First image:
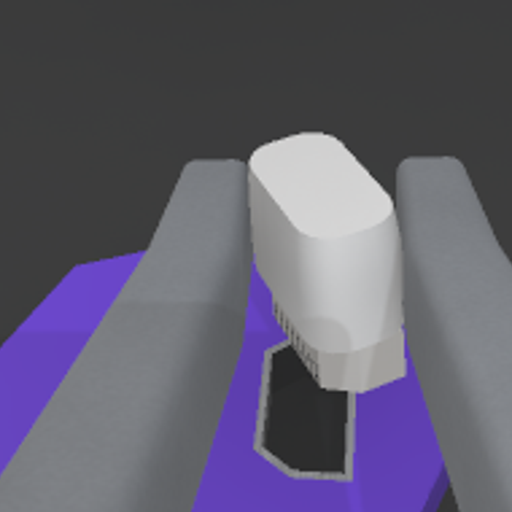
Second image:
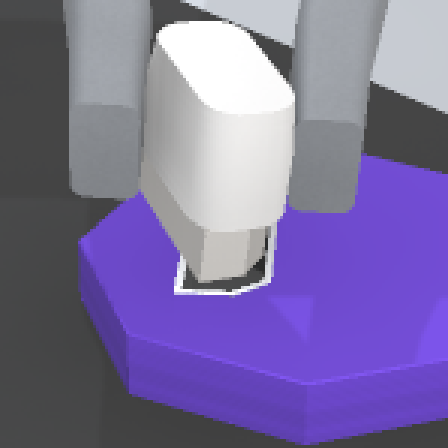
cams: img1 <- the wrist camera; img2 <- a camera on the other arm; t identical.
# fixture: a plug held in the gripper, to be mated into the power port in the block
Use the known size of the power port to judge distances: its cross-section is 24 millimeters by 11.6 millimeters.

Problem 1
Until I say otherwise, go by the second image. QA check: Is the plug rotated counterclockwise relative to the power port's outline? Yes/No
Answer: Yes
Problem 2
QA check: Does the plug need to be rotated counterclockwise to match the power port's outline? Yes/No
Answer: No
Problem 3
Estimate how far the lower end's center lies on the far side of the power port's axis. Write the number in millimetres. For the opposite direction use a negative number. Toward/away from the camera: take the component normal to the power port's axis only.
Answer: -6
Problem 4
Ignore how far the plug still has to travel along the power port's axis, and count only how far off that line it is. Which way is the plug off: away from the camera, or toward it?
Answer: toward
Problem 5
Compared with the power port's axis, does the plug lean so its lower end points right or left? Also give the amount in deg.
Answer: Left, 5.9°
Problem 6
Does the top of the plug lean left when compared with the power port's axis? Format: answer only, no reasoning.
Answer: No
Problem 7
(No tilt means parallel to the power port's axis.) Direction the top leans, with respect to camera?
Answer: Toward the camera.
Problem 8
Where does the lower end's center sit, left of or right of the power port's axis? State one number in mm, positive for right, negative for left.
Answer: -4
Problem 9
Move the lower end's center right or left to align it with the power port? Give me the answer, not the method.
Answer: Right
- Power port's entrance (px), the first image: (307, 401)
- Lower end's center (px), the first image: (332, 339)
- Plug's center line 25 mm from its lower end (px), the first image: (320, 198)
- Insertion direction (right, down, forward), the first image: [-0.04, 0.81, 0.59]
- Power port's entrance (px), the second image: (228, 250)
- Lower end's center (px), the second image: (204, 230)
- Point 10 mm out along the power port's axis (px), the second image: (228, 191)
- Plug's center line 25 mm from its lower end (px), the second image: (223, 82)
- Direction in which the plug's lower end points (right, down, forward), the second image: [-0.16, 0.77, 0.62]
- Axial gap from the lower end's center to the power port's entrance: 7 mm
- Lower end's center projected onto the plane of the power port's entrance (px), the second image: (204, 269)
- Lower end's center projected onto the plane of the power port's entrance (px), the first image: (330, 370)
